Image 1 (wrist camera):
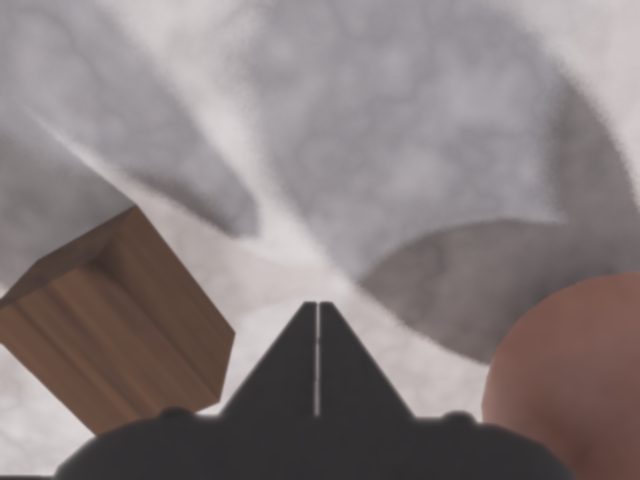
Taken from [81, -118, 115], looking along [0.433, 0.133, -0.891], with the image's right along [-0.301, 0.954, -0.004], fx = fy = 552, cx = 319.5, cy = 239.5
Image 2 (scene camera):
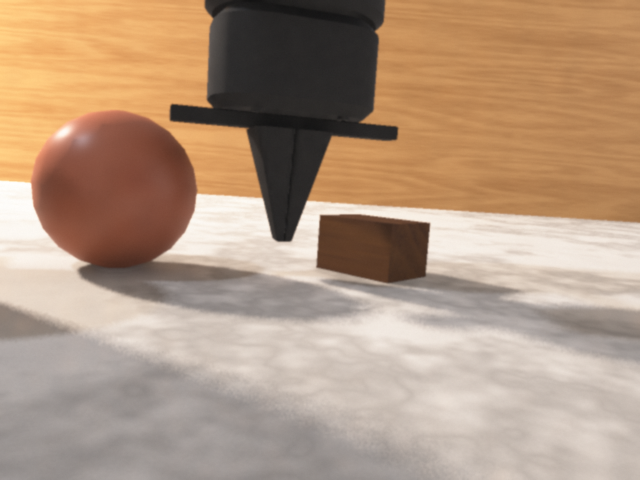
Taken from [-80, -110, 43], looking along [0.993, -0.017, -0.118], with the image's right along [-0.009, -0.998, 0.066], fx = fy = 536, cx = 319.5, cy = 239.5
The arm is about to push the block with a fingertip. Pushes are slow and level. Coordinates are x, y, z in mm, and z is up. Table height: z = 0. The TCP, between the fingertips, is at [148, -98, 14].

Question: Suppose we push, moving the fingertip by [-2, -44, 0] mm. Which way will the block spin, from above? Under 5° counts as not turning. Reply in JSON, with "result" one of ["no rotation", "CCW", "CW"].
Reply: {"result": "CCW"}

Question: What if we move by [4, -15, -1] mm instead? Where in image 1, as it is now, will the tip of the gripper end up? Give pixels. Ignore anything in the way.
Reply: [247, 311]

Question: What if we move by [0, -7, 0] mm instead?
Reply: [285, 309]

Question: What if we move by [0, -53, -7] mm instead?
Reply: [87, 239]

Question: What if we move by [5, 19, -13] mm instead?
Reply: [386, 323]
